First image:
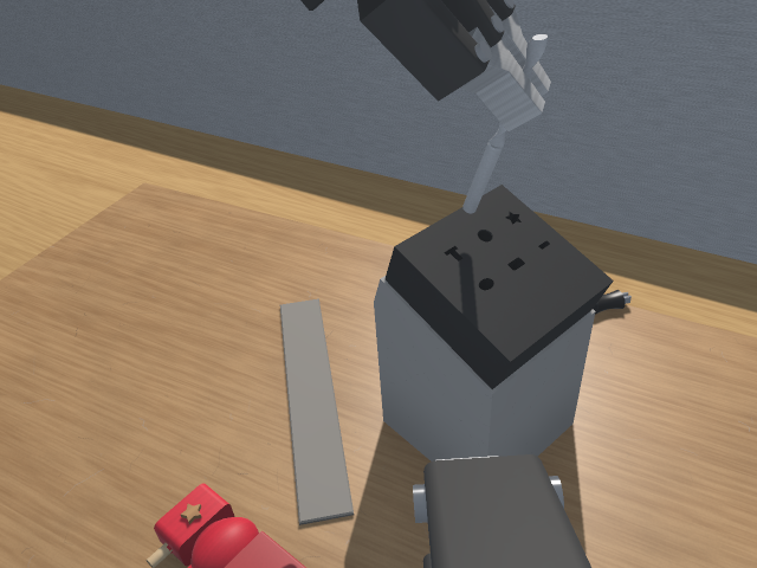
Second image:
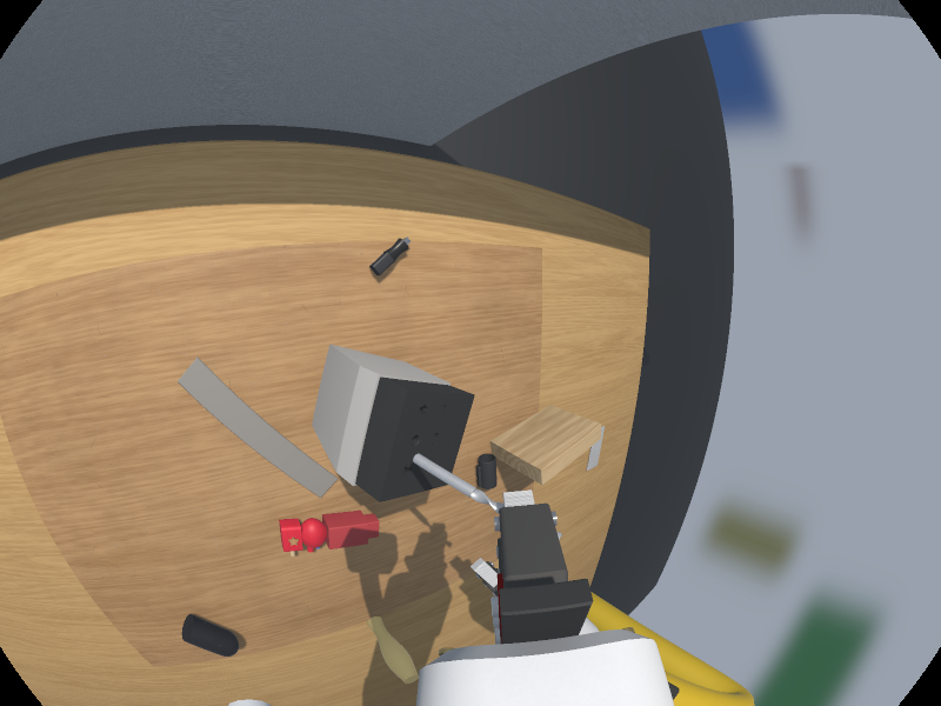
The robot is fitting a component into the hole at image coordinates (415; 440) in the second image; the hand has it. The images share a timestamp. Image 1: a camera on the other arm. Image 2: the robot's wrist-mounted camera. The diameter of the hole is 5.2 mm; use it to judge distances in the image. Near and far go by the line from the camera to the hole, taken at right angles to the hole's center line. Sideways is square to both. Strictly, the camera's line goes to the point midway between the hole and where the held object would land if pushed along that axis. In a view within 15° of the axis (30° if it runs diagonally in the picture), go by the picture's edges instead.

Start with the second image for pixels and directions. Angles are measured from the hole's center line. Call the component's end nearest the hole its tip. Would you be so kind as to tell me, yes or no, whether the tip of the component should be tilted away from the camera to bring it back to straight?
Yes
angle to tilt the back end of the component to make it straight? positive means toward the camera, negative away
+3.8°
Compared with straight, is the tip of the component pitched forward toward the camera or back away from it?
The tip is pitched forward toward the camera.
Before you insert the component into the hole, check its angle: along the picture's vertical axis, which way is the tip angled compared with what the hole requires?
Up
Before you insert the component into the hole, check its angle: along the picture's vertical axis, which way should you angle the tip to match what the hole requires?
Down
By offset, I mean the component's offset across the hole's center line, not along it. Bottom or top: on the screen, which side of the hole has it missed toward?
bottom
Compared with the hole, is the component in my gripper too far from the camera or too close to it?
It's too close to the camera.
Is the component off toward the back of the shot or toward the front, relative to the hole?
Toward the front
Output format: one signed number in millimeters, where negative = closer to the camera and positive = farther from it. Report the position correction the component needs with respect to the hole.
5.6
